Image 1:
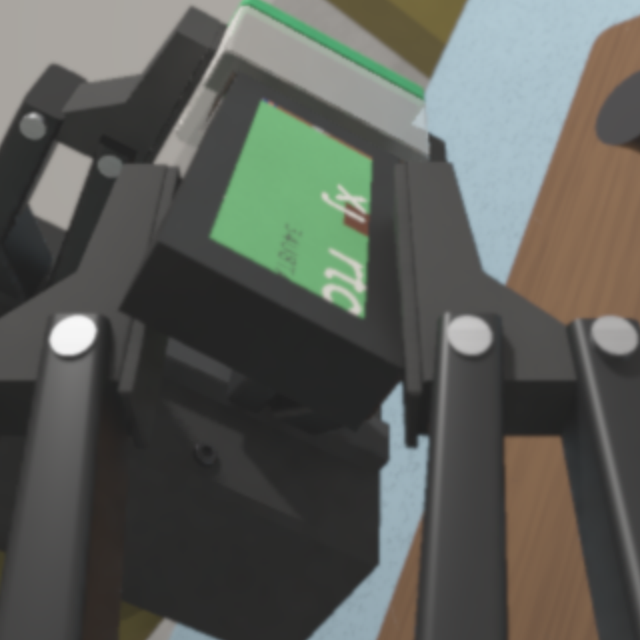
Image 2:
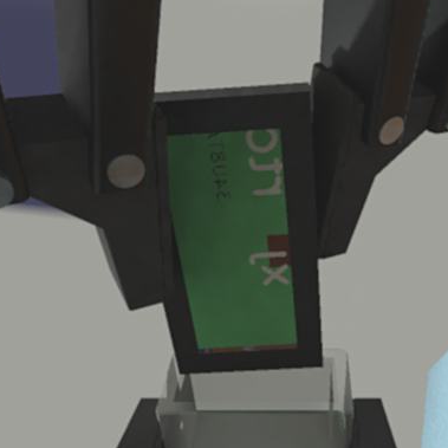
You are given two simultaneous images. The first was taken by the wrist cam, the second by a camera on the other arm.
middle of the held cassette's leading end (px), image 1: (304, 139)
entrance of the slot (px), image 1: (302, 147)
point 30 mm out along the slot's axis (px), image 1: (281, 265)
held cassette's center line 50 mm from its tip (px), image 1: (260, 334)
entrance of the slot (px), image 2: (257, 378)
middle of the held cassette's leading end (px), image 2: (253, 356)
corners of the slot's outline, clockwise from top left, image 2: (187, 359), (331, 359), (333, 399), (177, 399)
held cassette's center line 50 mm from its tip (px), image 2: (217, 98)
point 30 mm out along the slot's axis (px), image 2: (248, 251)
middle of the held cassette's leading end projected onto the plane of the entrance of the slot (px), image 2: (253, 367)
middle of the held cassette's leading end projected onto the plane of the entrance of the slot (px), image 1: (306, 130)
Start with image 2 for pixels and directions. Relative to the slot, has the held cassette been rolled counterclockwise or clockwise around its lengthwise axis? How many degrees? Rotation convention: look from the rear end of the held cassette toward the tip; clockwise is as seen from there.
0°
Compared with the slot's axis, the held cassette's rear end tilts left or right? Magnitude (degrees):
left, 3°
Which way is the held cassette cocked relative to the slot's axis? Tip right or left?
right
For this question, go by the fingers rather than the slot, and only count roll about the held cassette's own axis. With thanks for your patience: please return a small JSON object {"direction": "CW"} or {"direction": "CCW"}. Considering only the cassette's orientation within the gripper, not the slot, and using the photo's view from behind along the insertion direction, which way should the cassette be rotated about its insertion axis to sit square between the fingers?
{"direction": "CCW"}
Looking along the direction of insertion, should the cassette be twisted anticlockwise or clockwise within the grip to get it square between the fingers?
anticlockwise
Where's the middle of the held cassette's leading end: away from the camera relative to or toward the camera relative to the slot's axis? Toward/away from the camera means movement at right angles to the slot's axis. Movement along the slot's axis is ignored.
away
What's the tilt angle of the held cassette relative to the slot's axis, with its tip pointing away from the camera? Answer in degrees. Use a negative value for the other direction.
-6
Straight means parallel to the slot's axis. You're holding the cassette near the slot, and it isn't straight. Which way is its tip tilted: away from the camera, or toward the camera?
toward
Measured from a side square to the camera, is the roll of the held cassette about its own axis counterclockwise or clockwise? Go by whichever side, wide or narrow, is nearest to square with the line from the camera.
clockwise
